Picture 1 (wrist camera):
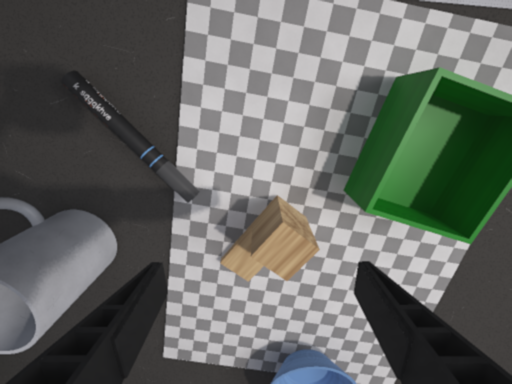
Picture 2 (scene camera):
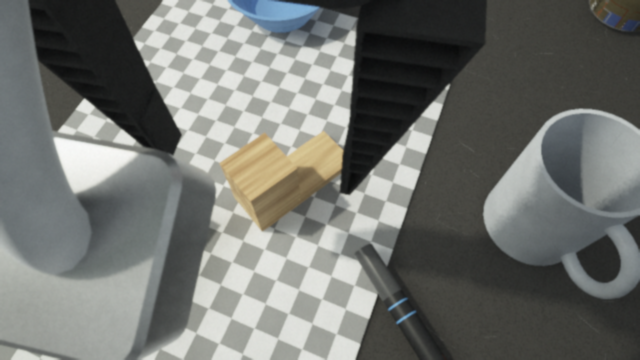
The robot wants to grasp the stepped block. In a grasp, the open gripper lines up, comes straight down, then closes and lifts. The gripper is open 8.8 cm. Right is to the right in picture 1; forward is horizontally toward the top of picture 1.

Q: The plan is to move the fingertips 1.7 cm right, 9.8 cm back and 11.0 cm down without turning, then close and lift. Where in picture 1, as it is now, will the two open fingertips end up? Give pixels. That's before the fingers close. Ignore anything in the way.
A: (232, 284) and (318, 284)

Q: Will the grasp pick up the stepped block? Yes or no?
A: No
